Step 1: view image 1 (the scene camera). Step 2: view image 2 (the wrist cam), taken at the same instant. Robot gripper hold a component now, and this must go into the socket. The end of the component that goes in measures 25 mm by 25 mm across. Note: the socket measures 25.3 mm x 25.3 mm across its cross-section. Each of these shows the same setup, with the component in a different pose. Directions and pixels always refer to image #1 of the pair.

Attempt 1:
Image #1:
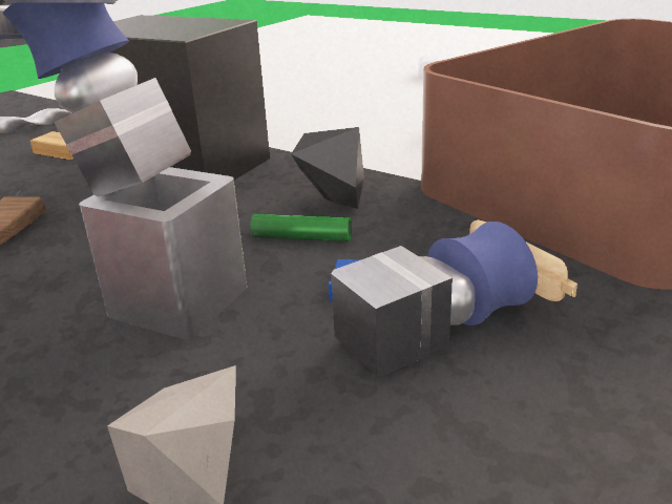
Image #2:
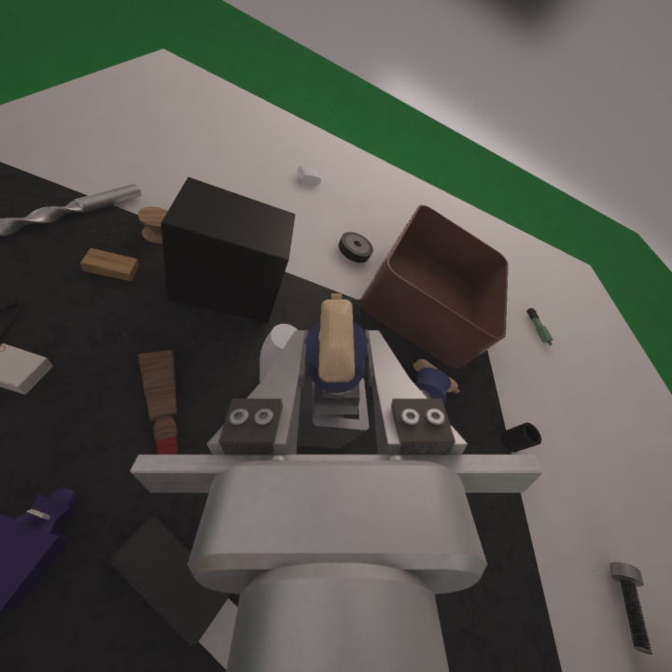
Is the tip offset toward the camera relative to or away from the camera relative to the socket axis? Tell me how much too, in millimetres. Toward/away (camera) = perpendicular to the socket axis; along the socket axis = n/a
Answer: 2.9 mm away

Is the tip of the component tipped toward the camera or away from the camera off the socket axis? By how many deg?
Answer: 14° toward

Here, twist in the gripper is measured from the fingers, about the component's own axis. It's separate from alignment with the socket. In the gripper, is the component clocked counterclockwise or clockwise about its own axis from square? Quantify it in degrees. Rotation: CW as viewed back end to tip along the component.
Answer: 0°

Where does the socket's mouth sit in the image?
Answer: (158, 190)

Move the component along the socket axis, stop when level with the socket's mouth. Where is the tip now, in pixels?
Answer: (147, 189)

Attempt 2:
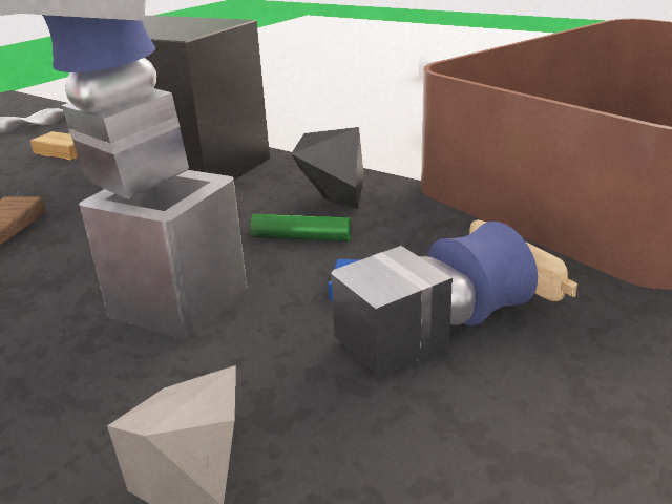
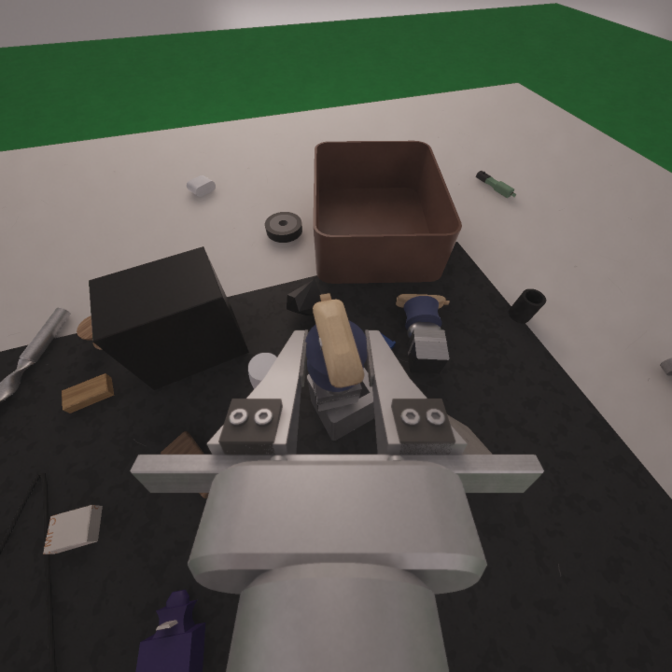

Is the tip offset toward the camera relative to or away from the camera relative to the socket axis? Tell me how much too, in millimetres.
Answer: 5.3 mm away

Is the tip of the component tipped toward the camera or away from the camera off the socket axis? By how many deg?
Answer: 3° away

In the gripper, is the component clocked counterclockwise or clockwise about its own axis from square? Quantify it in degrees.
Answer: 13° counterclockwise

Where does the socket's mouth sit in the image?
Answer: (158, 190)

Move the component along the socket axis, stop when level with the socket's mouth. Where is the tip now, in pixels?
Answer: (140, 187)

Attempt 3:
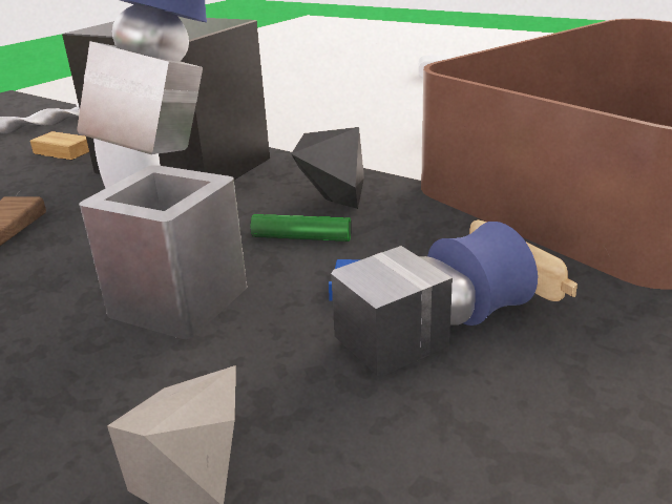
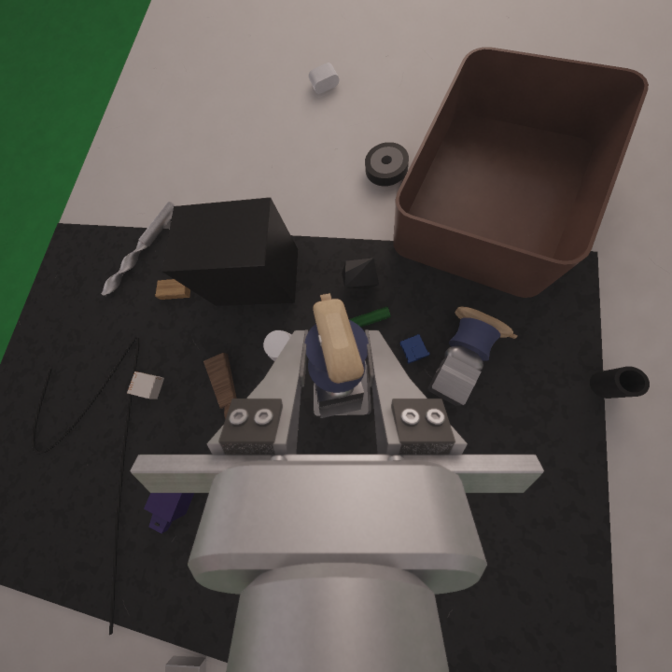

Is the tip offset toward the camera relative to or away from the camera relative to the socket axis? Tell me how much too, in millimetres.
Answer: 5.2 mm toward

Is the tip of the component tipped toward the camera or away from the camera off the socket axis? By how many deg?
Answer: 8° toward

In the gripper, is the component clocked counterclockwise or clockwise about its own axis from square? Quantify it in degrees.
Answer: 13° counterclockwise

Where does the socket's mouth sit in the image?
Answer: (158, 190)

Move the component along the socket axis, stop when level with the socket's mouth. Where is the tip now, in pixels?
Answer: (145, 198)

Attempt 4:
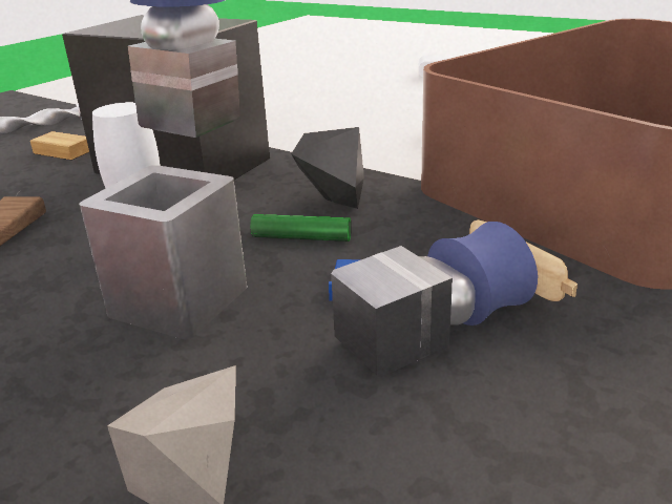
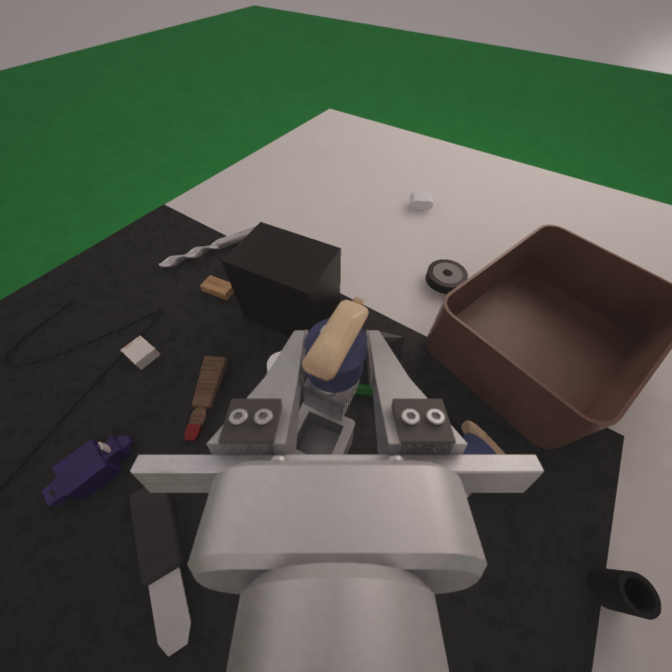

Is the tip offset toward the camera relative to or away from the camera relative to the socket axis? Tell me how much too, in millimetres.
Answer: 16.3 mm away

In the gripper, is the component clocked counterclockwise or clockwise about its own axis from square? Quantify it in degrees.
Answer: 26° clockwise

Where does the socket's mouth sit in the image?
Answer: (158, 190)

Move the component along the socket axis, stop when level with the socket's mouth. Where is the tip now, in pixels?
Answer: (197, 168)
